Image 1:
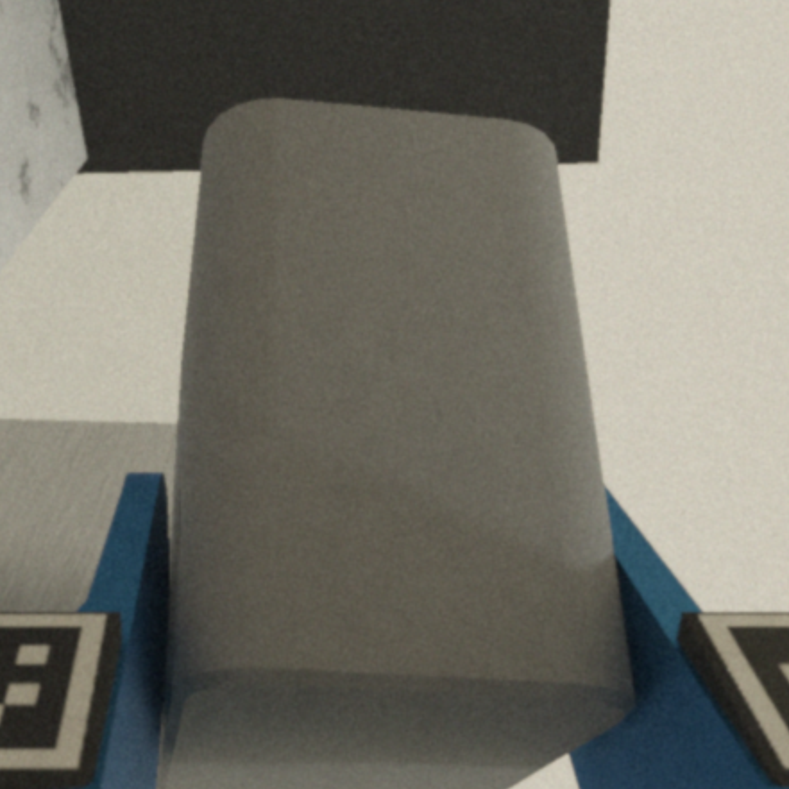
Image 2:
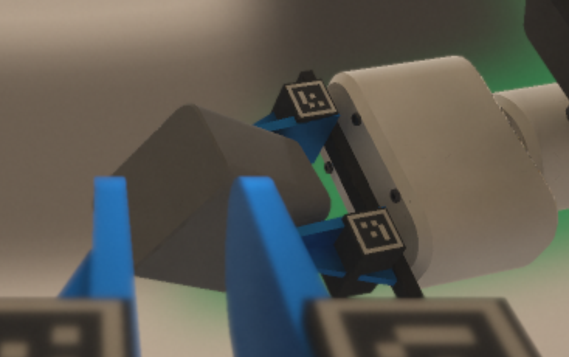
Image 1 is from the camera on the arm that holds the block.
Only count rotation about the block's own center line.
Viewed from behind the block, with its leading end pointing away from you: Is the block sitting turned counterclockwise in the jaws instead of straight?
No
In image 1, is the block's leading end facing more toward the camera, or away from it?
Away
